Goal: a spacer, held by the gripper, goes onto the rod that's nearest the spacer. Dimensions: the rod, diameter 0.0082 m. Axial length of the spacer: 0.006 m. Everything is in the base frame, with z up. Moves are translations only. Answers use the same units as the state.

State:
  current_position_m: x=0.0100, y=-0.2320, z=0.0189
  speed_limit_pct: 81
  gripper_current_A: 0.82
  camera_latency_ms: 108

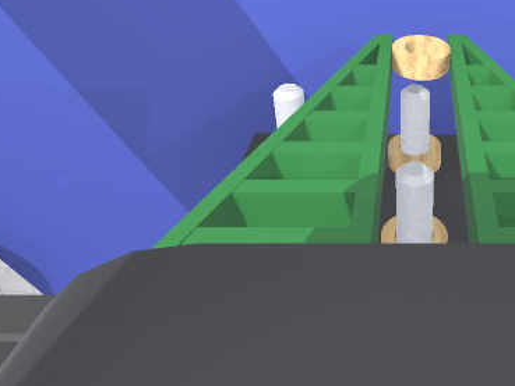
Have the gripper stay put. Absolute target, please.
x=0.0100, y=-0.2320, z=0.0189
